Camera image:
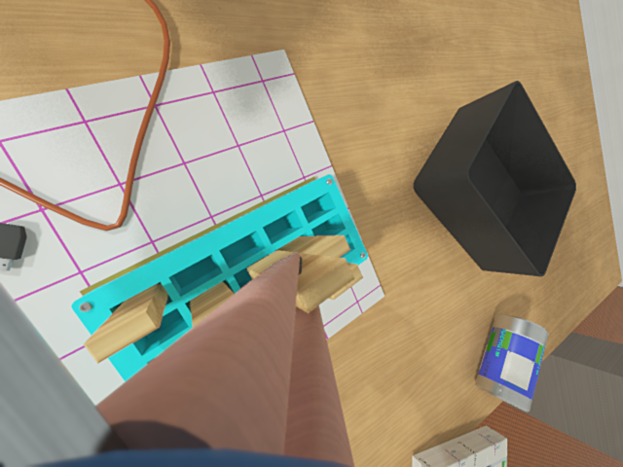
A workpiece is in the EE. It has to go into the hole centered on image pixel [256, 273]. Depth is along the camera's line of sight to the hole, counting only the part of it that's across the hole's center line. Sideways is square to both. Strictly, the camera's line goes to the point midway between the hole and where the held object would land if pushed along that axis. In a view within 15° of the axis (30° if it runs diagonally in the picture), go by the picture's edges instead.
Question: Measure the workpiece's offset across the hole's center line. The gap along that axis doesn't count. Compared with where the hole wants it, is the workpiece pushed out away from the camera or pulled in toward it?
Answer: Pushed out
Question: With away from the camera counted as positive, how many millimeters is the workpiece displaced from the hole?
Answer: 1.1 mm
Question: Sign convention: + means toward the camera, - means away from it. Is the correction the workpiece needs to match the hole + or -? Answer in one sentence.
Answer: The correction is +.
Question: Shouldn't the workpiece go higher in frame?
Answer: No
